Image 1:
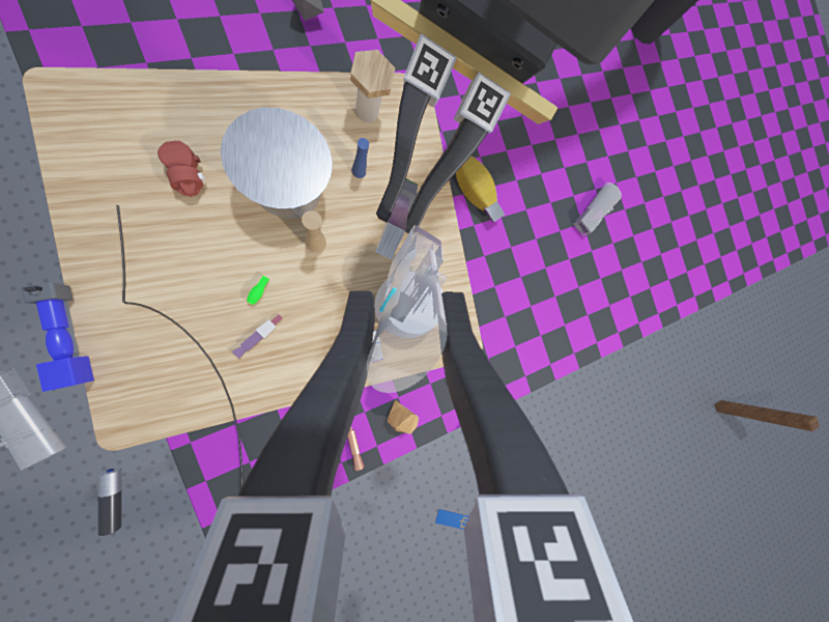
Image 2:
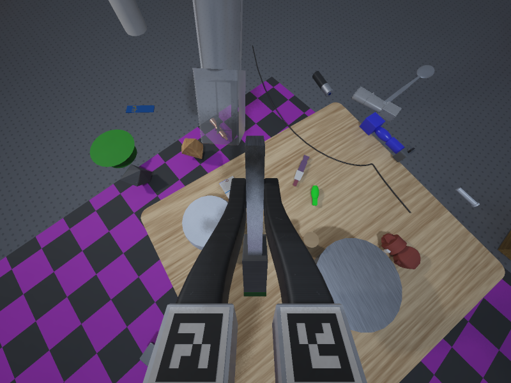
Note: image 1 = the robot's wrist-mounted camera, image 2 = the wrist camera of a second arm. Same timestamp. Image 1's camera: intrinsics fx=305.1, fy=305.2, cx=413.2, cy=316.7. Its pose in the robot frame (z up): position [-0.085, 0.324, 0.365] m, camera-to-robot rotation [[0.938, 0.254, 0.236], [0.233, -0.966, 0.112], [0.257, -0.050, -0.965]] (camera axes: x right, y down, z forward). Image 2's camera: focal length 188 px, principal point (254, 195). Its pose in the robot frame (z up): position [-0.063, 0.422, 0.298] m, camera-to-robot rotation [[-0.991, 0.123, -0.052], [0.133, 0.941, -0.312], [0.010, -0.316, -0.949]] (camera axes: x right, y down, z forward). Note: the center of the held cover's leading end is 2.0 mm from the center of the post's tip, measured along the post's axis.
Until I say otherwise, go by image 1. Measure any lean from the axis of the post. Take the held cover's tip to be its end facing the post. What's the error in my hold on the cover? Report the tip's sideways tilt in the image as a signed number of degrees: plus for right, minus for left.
2°

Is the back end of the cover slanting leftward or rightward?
It slants leftward.

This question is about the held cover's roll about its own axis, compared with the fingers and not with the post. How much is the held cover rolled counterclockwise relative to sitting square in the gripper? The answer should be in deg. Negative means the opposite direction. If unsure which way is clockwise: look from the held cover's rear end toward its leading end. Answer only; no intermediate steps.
-30

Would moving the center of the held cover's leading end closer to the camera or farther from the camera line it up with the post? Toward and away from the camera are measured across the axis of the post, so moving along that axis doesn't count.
Closer

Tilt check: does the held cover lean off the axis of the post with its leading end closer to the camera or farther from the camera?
Farther

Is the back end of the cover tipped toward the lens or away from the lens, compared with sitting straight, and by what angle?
Toward the lens, 2°

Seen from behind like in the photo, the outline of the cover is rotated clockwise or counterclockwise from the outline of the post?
clockwise

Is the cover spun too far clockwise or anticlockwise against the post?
clockwise
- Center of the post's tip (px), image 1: (390, 241)
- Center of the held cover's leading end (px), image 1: (416, 252)
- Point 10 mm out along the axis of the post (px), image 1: (388, 249)
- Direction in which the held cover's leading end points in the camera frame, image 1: [0.05, -0.52, 0.85]
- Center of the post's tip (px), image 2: (254, 140)
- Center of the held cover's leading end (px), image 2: (225, 136)
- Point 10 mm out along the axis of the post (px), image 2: (254, 116)
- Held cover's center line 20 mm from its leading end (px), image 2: (222, 83)
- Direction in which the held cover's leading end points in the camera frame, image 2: [-0.04, 0.83, 0.55]
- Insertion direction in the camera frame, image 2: [0.00, 0.85, 0.53]
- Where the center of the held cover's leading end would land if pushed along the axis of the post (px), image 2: (225, 141)
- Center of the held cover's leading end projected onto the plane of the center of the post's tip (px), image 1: (416, 251)
